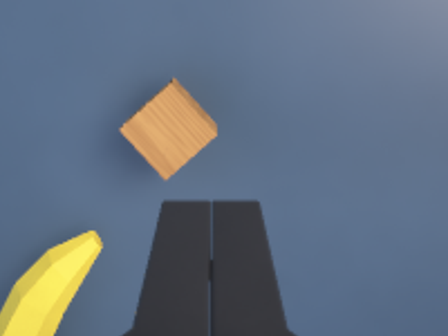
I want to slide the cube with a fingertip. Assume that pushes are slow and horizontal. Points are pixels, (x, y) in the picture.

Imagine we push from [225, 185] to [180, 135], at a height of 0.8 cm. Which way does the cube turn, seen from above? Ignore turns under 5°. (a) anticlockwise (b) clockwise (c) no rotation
c
